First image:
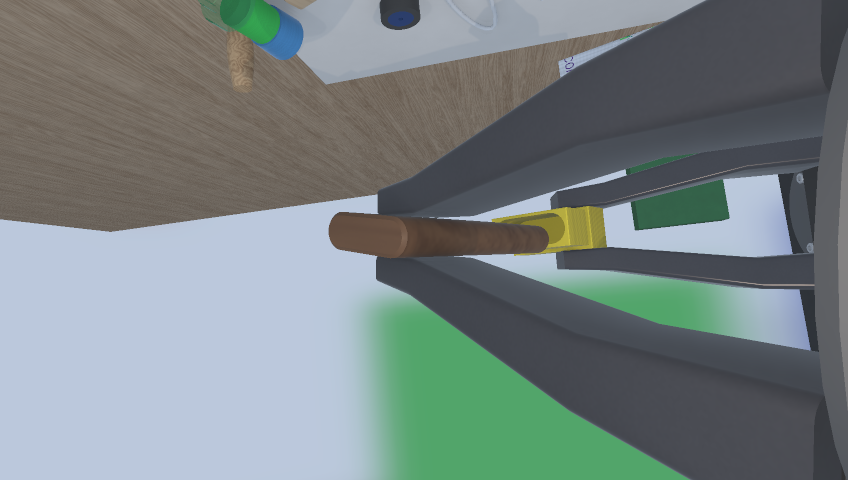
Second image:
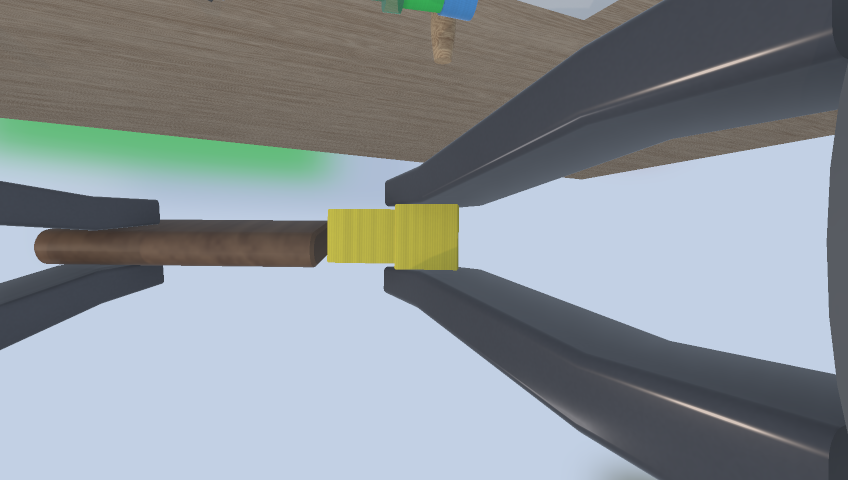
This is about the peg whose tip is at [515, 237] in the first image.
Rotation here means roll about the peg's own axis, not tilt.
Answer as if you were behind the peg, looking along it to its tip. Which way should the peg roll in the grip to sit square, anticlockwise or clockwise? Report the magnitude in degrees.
4° anticlockwise
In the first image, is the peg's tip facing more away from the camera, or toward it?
away
